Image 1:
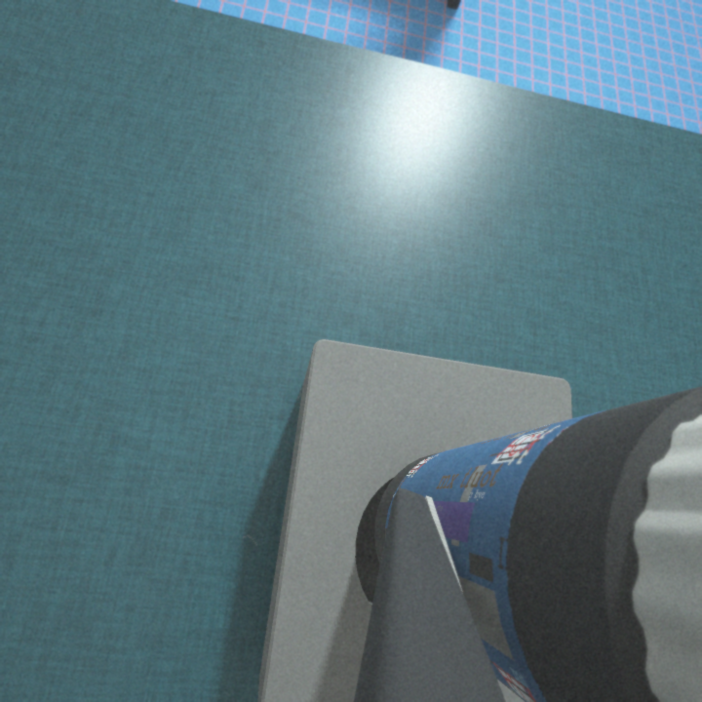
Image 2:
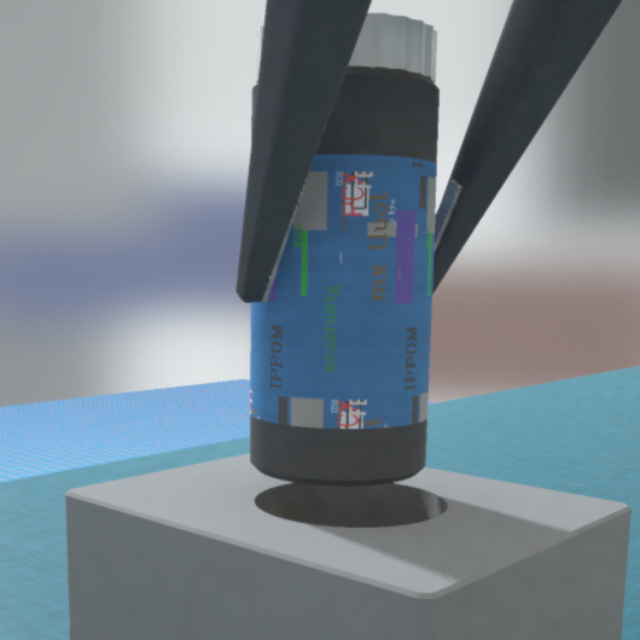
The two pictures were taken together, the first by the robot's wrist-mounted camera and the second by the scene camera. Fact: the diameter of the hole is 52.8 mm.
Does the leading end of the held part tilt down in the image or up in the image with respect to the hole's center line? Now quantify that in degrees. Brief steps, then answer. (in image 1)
Leading end at [448, 532]
50 mm back along its center line: [540, 552]
If it were straight, that would be at [540, 552]
The difference has a component of 0.0 px up in the image
At about 5.15 px/mm, that's 0.0 / 5.15 = 0.0 mm
Its rear end leans asin(0.0 / 50) = 0° that way
So: 0 degrees
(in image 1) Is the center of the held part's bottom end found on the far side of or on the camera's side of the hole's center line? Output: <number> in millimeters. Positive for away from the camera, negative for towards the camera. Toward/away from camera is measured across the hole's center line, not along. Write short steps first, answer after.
Image 1: leading end at [448, 532], hole at [434, 549]
Image 2: leading end at [337, 467], hole at [350, 501]
Let g be the gap along the axis, d the offset away from image 1's camera, and s the offset downward in image 1
s ≈ -6.1 mm
In image 1 it looks 3.0 mm out along the axis: 0.35 g + 0.93 d + 0.05 s = 3.0
In image 2 it looks 9.2 mm out along the axis: 0.97 g + 0.17 d - 0.18 s = 9.2
Solving: g = 8.3 mm, d = 0.4 mm
So: 0.4
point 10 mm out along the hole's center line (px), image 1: [445, 553]
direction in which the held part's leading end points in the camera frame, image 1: [-0.17, 0.29, 0.94]
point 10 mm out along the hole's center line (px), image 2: [351, 465]
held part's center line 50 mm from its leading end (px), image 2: [341, 285]
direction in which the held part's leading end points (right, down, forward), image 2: [-0.01, 0.98, 0.17]
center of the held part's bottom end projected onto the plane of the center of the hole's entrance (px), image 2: [336, 496]
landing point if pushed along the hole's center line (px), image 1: [439, 530]
